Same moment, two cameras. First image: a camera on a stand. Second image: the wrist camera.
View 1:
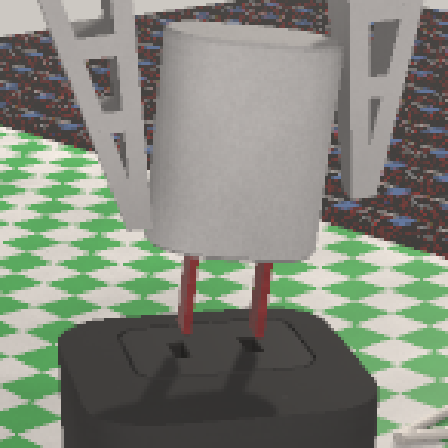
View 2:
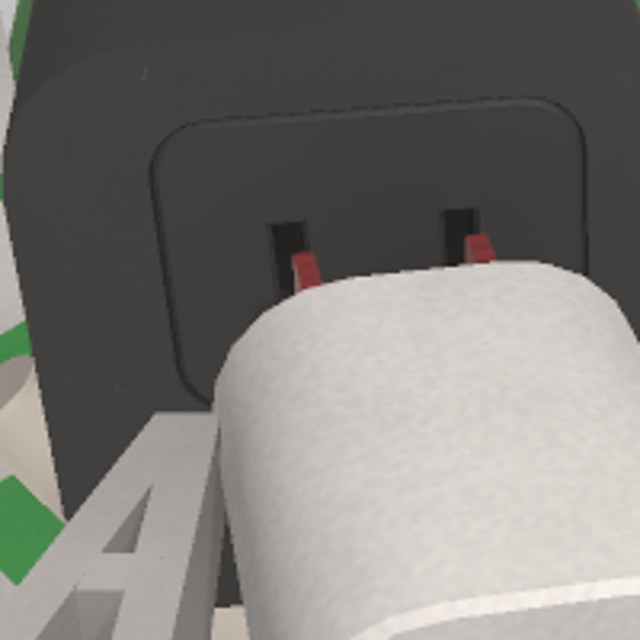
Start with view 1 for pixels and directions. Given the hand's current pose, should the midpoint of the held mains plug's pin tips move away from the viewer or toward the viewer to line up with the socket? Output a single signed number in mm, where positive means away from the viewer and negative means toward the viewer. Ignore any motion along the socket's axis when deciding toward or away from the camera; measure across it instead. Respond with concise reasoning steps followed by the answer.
View 1: tip at (219, 331), socket at (215, 347)
View 2: tip at (390, 278), socket at (376, 261)
Let g be the gap along the axis, d the offset away from view 1's camera, and s the offset to the right in view 1
s ≈ 0.8 mm
In view 1 it looks 2.8 mm out along the axis: 0.94 g + 0.35 d = 2.8
In view 2 it looks 1.3 mm out along the axis: 0.52 g - 0.83 d + 0.2 s = 1.3
Solving: g = 2.8 mm, d = 0.4 mm
Answer: -0.4

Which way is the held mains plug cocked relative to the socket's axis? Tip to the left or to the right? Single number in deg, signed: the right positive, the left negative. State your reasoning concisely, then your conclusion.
Tip at (219, 331)
30 mm back along its center line: (240, 155)
If it were straight, that would be at (220, 155)
The difference has a component of 20.1 px to the right
At about 6.07 px/mm, that's 20.1 / 6.07 = 3.3 mm
Its back end leans asin(3.3 / 30) = 6° that way, so its tip points to the left
Answer: -6

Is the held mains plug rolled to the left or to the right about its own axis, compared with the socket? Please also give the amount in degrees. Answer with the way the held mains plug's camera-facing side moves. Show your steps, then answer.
Across its tip, its midline runs from (179, 329) to (259, 333)
Matched to the socket, that would run from (179, 329) to (259, 332)
So it's rolled about 2° to the left
Answer: 2° left

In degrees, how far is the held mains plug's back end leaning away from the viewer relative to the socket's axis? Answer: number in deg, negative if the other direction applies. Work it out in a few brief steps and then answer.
Tip at (219, 331)
30 mm back along its center line: (240, 155)
If it were straight, that would be at (220, 155)
The difference has a component of 1.5 px away from the viewer
At about 1.52 px/mm, that's 1.5 / 1.52 = 1.0 mm
Its back end leans asin(1.0 / 30) = 2° that way, so its tip points toward the viewer
Answer: +2

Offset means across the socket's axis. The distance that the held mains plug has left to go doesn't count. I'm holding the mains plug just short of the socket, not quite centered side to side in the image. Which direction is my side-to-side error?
Rightward.

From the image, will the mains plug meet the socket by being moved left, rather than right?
Yes
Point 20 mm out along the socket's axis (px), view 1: (215, 233)
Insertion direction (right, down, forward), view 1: [0.00, 0.87, 0.49]
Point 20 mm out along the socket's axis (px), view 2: (390, 418)
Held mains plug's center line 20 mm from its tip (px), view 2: (440, 433)
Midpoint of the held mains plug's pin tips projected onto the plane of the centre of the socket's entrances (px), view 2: (388, 258)
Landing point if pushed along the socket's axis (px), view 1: (219, 346)
